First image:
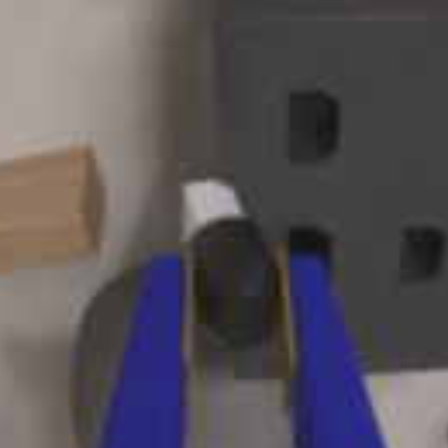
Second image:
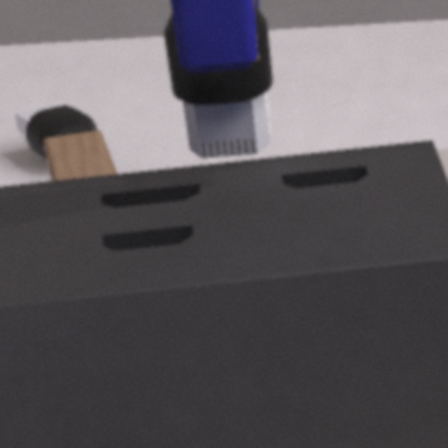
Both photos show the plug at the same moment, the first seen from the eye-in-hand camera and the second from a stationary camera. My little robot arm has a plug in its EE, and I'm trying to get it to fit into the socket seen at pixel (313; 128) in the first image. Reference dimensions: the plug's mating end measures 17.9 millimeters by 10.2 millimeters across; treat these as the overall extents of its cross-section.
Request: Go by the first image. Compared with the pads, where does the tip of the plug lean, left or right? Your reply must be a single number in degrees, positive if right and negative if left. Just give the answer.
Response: -13
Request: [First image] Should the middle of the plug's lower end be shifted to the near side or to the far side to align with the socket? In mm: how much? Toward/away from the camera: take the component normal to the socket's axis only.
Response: Near side, 18.6 mm
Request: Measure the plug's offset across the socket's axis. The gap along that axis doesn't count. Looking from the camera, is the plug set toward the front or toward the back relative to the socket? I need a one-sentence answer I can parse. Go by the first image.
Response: It is set toward the back.
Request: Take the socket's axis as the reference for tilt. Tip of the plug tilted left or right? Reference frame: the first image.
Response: Left
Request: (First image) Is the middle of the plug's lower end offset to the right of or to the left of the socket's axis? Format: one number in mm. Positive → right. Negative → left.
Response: -23.4
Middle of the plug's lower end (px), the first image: [207, 214]
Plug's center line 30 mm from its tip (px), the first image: [244, 312]
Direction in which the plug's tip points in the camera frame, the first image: [-0.23, -0.64, 0.73]
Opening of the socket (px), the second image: [325, 177]
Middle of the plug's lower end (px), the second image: [229, 144]
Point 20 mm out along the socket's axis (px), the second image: [316, 80]
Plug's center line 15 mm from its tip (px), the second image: [222, 81]
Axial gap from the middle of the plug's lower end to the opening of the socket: 2.4 mm
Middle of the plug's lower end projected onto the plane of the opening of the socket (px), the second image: [231, 155]
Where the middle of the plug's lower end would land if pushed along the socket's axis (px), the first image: [207, 207]
